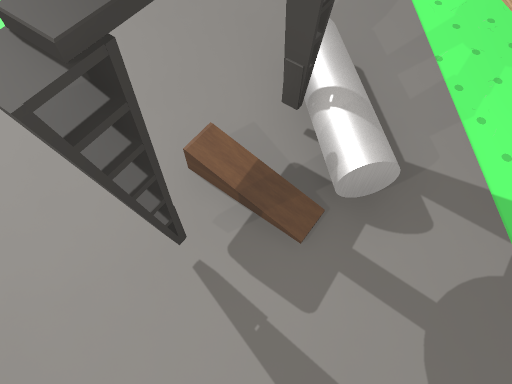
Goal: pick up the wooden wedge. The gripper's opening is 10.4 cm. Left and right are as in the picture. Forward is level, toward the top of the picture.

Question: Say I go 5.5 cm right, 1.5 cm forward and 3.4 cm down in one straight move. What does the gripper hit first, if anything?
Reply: The steel rod
